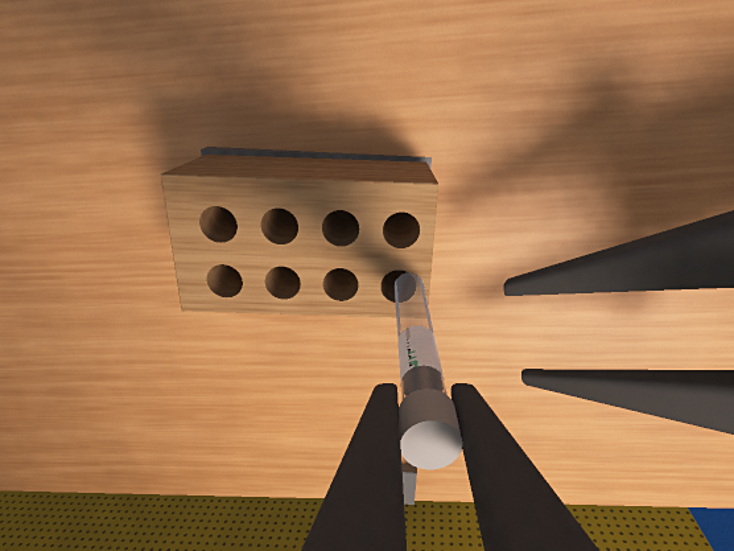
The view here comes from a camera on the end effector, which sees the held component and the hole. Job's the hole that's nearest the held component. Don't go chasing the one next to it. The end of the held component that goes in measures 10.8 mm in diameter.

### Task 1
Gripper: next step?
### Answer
Shift the held component 0.004 m to the left and 0.001 m further from the camera. Then push it straight in.
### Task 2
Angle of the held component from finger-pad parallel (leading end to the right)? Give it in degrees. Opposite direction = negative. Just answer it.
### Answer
0
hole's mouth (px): (398, 286)
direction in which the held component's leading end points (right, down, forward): [0.00, -0.42, 0.91]
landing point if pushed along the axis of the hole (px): (408, 283)
